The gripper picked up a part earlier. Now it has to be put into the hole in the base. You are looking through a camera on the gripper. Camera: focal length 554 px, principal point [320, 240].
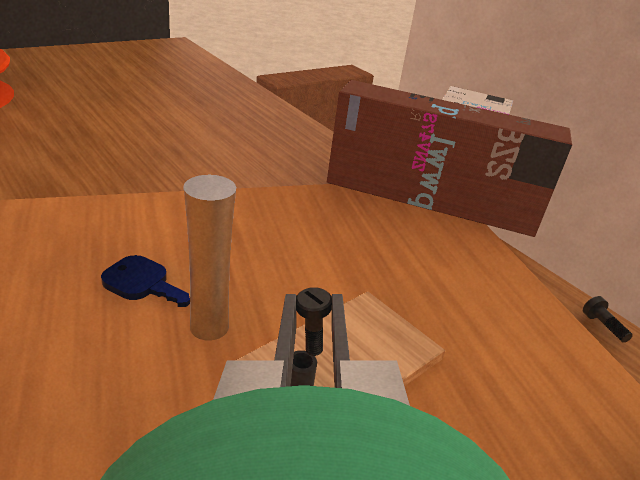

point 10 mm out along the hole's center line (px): [305, 340]

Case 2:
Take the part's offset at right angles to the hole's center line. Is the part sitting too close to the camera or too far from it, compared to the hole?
Too close

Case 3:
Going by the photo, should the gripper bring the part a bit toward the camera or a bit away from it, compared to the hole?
A bit away from the camera, 2.9 mm.
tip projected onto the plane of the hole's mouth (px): [311, 368]
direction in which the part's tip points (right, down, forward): [0.00, 0.82, 0.57]
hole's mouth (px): [302, 360]

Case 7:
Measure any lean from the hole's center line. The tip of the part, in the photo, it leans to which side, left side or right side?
right

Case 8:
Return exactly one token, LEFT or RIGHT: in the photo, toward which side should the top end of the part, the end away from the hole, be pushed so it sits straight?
RIGHT
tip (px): [314, 349]

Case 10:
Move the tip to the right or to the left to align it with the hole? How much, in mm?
left, 3.5 mm

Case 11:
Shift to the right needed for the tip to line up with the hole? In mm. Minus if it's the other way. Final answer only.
-3.5
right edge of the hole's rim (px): [312, 362]
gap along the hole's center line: 8.9 mm
